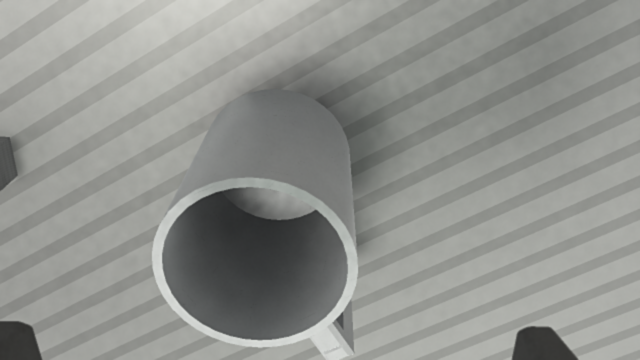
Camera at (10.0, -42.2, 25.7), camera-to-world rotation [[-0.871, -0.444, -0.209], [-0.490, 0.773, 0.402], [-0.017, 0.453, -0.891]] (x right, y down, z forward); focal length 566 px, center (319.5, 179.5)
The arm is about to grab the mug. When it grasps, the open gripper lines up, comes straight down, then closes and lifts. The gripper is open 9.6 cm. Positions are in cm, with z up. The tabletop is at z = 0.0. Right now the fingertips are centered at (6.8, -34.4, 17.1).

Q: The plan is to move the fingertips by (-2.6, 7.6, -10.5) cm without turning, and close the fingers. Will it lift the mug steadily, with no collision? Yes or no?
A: Yes
